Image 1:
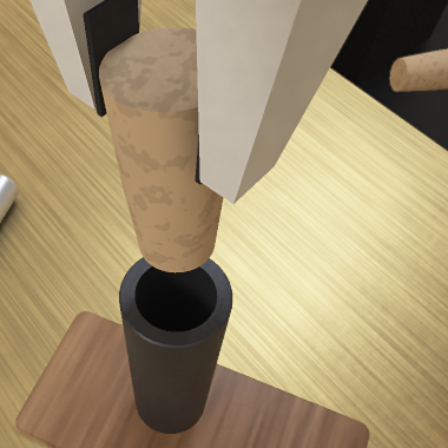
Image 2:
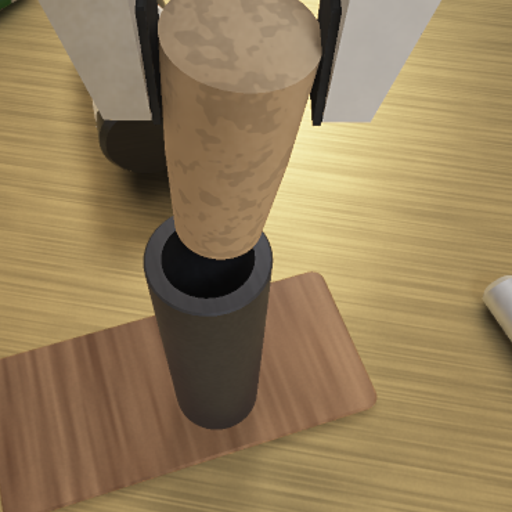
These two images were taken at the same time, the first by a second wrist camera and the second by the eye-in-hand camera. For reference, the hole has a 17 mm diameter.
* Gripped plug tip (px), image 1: (177, 241)
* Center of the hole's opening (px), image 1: (175, 294)
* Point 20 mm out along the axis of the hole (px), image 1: (179, 236)
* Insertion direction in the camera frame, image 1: [0.00, 0.45, 0.89]
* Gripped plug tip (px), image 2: (218, 221)
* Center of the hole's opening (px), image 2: (208, 257)
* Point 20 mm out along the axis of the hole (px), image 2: (203, 184)
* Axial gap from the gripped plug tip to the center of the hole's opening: 14 mm
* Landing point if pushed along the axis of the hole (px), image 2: (220, 268)
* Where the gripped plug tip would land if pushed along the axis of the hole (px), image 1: (175, 281)

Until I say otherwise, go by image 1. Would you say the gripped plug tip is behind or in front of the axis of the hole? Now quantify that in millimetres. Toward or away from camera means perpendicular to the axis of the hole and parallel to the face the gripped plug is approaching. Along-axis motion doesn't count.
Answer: Behind, 3 mm

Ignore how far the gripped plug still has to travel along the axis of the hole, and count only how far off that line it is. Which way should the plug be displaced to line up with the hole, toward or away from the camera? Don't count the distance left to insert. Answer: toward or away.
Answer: toward

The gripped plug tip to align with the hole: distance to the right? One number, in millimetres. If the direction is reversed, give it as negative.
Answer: 0

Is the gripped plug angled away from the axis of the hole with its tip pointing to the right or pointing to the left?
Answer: Right

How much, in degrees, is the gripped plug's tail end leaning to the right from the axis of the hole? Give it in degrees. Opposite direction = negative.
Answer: -4

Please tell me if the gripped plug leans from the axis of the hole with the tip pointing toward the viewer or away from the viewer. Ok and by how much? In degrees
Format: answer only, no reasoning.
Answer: Toward, 4 degrees
